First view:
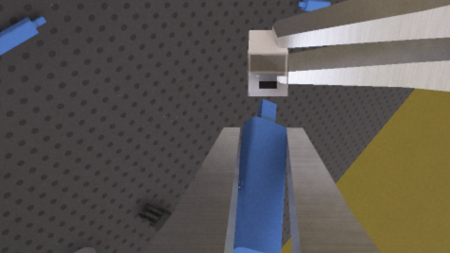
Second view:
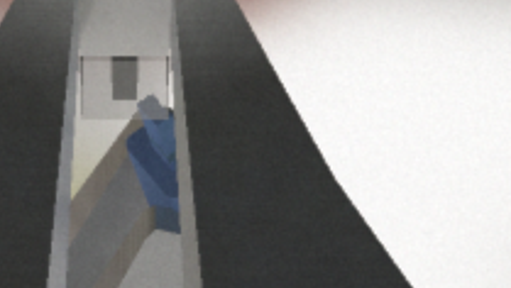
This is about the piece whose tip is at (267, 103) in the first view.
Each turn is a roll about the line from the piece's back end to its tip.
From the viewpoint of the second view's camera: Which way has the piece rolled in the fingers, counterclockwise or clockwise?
Counterclockwise

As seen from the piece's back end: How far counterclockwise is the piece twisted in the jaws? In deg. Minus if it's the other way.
-31
